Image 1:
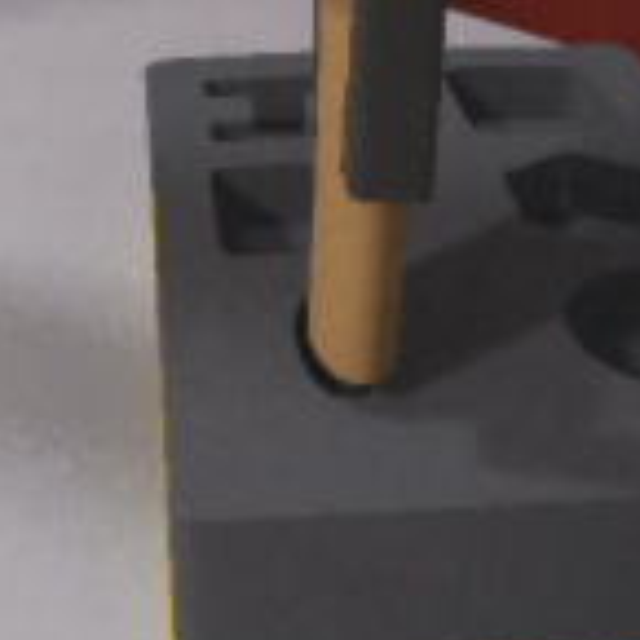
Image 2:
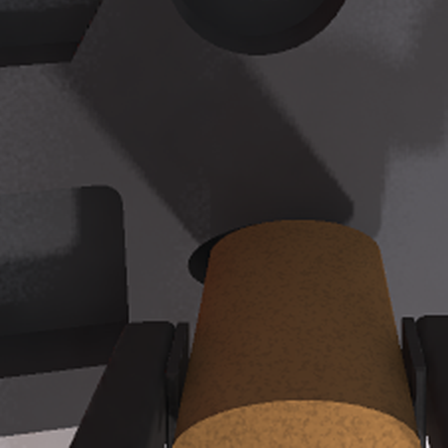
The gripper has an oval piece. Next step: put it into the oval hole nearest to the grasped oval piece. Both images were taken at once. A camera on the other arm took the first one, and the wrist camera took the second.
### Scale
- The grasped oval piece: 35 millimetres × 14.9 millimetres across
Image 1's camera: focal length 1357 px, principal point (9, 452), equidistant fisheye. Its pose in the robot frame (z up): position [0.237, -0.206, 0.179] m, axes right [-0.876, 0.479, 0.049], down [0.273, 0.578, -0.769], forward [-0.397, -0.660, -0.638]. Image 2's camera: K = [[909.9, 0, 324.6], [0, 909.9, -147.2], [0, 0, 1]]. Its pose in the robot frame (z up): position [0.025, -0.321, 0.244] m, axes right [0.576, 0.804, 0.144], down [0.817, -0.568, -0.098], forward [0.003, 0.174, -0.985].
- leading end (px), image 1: (351, 334)
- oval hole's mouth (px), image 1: (337, 339)
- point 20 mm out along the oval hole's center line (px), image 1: (340, 242)
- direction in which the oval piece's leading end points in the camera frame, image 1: [0.06, 0.84, 0.54]
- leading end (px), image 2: (295, 255)
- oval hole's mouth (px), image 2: (273, 256)
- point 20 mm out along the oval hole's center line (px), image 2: (283, 310)
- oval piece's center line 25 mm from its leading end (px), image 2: (295, 321)
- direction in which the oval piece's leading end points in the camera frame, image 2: [-0.03, -0.02, 1.00]
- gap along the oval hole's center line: 4.0 mm
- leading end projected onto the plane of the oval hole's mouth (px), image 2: (293, 246)
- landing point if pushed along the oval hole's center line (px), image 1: (351, 353)
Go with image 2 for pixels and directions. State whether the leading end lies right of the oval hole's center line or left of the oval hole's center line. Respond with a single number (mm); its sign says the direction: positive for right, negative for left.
4.5
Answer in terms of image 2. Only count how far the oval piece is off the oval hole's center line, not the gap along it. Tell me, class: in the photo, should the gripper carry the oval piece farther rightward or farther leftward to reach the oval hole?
It should carry it farther leftward.
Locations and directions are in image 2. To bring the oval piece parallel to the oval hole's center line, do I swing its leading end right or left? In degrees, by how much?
6° left
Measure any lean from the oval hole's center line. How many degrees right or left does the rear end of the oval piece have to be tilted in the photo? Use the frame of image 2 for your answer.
6° right.
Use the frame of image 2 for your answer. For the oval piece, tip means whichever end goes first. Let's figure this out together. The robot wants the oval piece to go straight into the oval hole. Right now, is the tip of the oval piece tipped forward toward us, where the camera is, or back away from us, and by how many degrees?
Back away from us, 4 degrees.
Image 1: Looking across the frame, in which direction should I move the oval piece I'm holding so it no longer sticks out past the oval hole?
To the left.
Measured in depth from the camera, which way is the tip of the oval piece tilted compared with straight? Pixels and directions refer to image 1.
Toward the camera
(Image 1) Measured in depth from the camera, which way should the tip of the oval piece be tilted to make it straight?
Away from the camera
